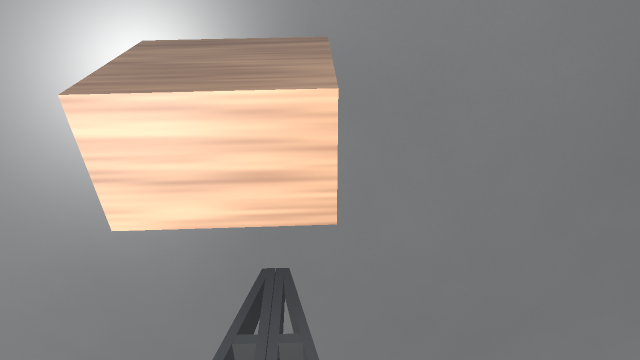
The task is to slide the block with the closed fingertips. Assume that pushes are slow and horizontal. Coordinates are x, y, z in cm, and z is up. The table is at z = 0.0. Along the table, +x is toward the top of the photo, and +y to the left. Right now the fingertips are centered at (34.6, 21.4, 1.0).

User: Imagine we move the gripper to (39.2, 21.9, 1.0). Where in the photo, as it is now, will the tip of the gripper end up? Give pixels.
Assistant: (241, 137)

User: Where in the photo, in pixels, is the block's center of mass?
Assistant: (230, 124)

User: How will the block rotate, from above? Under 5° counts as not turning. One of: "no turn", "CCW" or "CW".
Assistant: no turn
